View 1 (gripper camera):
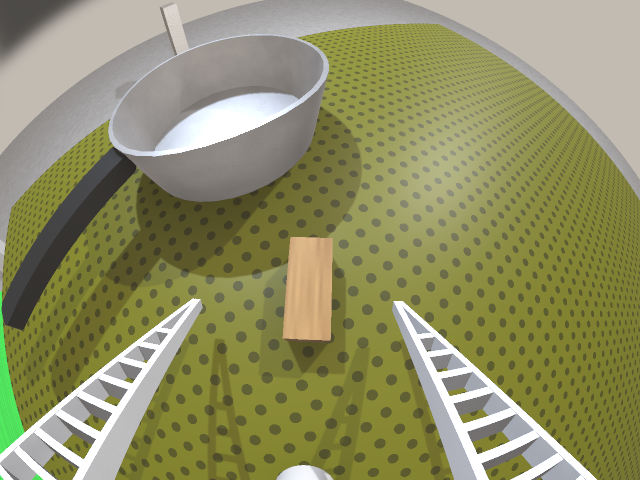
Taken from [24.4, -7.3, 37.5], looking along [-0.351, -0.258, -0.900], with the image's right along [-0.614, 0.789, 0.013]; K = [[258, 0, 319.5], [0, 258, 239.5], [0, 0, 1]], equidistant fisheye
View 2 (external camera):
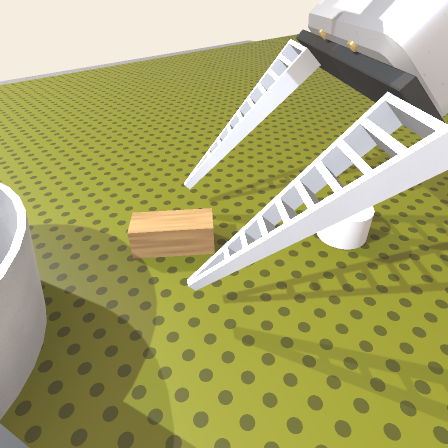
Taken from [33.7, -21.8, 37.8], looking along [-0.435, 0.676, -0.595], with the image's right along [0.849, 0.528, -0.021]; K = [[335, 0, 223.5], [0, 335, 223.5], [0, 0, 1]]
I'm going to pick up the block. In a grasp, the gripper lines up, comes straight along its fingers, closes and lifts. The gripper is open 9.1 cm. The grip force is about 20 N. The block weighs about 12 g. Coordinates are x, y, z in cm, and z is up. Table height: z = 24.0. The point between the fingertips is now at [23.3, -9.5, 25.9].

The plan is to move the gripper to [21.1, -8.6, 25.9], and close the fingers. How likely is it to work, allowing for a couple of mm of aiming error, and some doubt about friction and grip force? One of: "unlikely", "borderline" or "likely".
borderline
